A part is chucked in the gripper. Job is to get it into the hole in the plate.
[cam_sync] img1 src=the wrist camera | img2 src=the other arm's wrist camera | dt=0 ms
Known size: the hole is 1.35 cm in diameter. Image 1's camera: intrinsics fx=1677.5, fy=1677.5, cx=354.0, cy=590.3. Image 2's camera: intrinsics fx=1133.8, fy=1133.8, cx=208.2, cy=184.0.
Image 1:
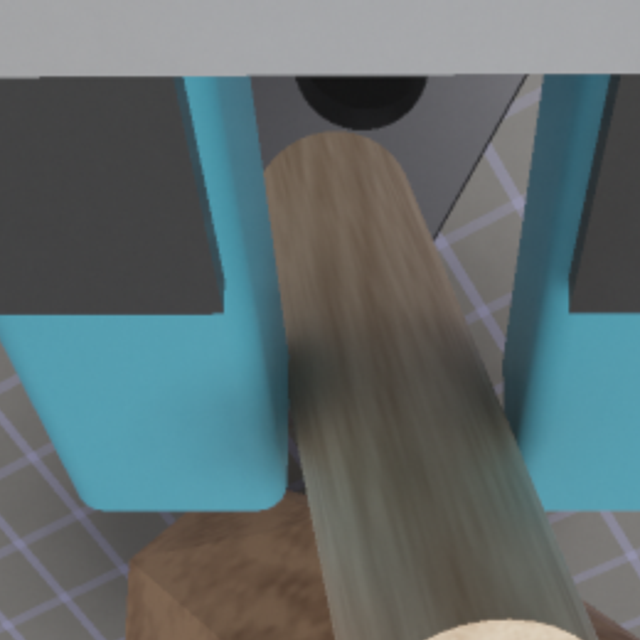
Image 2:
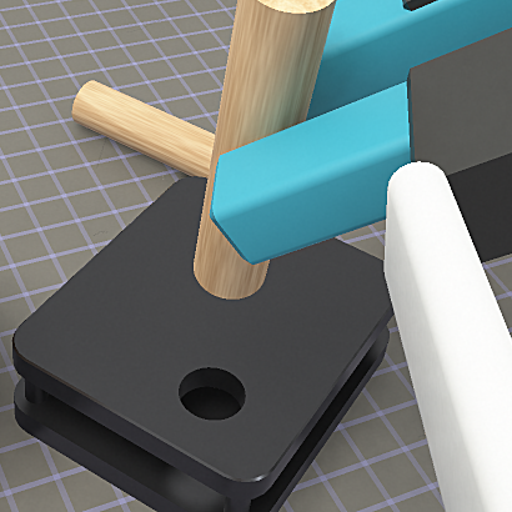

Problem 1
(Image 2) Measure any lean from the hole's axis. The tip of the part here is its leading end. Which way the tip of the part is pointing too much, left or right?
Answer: It points too much to the left.
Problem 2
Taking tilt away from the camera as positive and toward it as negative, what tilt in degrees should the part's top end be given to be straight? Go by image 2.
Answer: +11°
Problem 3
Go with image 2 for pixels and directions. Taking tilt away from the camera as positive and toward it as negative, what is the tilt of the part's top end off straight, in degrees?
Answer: -11°
